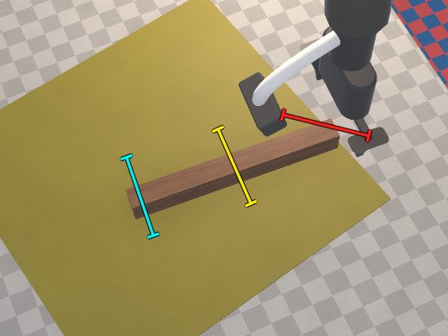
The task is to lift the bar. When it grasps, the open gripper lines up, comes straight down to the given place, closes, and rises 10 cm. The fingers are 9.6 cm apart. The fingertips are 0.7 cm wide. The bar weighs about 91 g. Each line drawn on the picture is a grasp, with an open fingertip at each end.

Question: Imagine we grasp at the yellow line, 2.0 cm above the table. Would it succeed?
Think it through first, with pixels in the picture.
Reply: Open fingertips: (218, 129) and (250, 203)
Way in: clear.
The fingers overlap it by 0.7 cm from their tips.
Width at the pads: 2.3 cm
Once gripped, the pads press on it head-on.
Weight: about 91 g
Center of mass: (234, 168), 0.0 cm horizontally from the middle of where it's gripped
The pads can hold that.
Answer: Yes.
